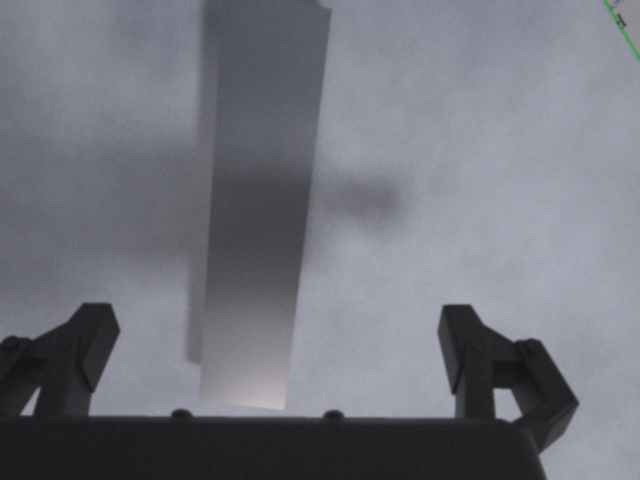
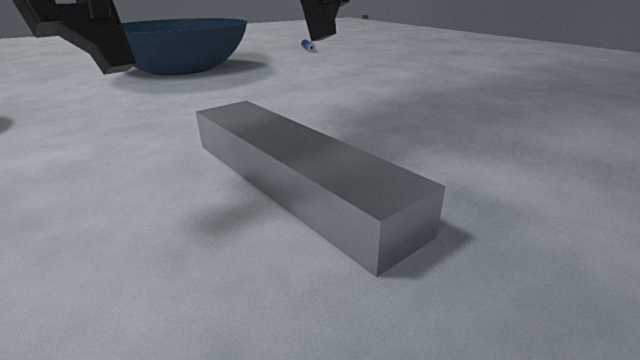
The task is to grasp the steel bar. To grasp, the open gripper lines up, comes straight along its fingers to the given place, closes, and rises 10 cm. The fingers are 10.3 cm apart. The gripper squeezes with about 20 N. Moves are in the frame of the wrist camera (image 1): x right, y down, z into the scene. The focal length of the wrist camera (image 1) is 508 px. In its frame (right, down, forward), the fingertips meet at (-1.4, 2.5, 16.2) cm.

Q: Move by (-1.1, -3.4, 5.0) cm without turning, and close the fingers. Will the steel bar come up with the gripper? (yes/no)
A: yes

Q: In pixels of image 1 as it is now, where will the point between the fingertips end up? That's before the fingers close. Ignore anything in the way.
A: (261, 218)
